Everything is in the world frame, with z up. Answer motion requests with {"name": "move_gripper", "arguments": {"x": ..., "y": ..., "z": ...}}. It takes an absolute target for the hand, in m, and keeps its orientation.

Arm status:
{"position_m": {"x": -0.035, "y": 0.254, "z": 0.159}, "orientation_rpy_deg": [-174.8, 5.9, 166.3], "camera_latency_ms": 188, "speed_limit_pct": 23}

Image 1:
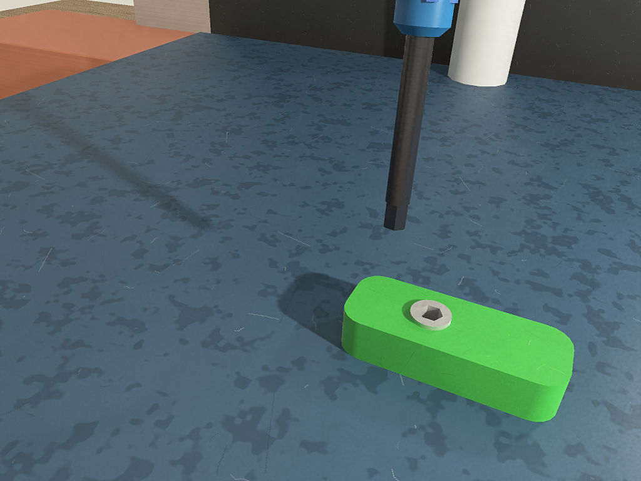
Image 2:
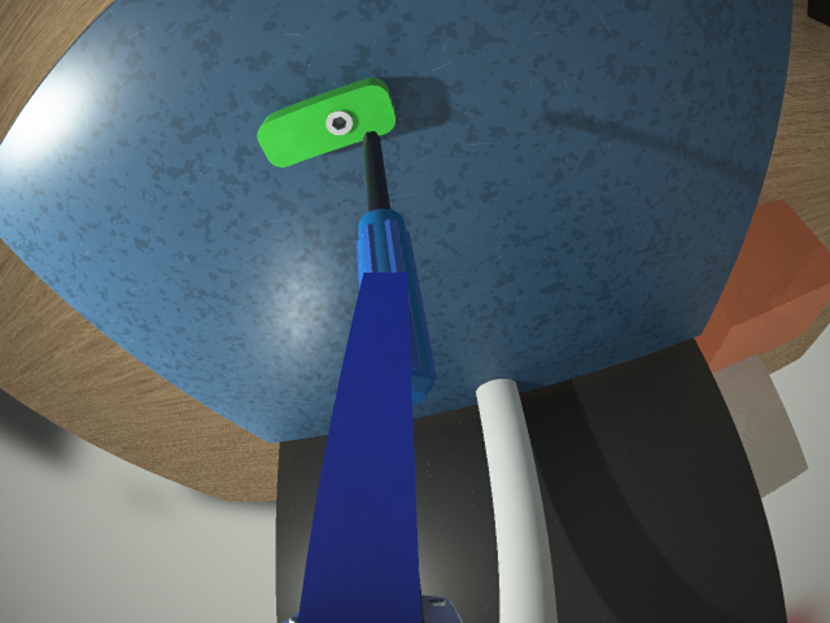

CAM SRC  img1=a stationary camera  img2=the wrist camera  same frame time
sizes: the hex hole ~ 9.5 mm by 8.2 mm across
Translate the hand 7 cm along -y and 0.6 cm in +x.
{"name": "move_gripper", "arguments": {"x": -0.029, "y": 0.184, "z": 0.159}}
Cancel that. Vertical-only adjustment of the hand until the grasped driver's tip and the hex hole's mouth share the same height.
{"name": "move_gripper", "arguments": {"x": -0.035, "y": 0.254, "z": 0.127}}
